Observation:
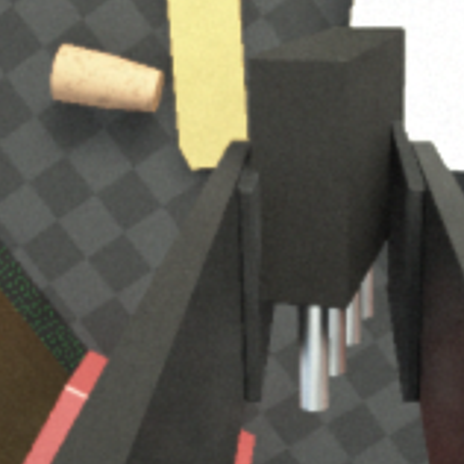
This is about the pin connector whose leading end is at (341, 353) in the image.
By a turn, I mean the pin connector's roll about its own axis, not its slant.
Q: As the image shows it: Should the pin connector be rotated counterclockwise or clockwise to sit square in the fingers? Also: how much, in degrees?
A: counterclockwise, 13.6°

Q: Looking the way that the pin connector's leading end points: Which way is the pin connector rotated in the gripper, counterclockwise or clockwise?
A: clockwise

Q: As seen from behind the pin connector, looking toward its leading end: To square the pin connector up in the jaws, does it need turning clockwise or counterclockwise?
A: counterclockwise

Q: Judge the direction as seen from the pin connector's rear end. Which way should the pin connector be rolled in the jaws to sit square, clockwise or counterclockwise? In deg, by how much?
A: counterclockwise, 13.6°
